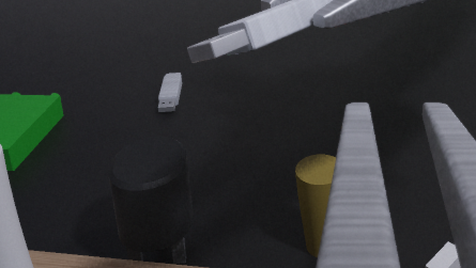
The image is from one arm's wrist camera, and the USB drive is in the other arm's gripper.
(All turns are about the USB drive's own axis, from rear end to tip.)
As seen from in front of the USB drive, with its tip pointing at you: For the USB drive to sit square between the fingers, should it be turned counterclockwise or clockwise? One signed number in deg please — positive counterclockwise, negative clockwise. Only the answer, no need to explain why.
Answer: -24.1
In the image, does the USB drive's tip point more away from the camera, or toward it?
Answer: toward
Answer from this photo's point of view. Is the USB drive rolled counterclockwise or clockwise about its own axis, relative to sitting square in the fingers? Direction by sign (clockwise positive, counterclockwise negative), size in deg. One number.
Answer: -24.1
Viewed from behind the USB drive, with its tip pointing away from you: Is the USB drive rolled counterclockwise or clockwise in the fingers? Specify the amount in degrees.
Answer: clockwise, 24.1°
